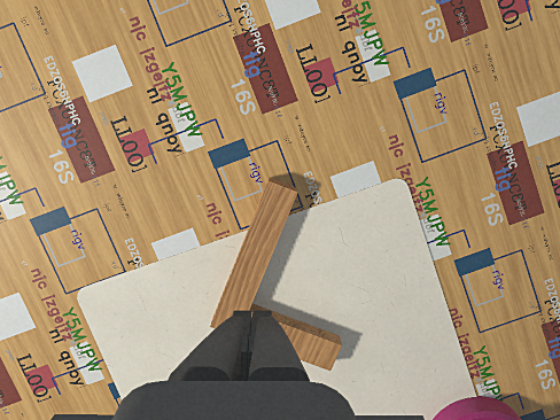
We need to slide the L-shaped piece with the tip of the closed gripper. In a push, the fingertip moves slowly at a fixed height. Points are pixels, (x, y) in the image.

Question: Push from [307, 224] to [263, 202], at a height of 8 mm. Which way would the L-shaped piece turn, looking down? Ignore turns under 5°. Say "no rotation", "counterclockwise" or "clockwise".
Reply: counterclockwise
